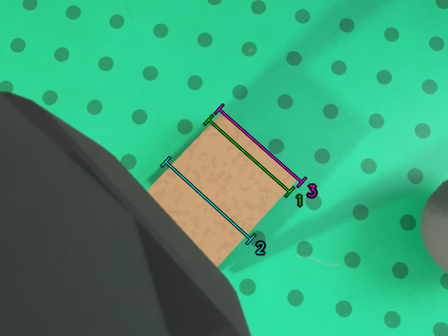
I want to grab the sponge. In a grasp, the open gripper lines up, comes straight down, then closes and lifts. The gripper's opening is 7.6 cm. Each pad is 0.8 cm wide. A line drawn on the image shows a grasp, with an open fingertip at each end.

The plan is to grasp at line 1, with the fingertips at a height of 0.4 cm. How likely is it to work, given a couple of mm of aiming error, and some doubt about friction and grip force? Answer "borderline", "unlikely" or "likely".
likely
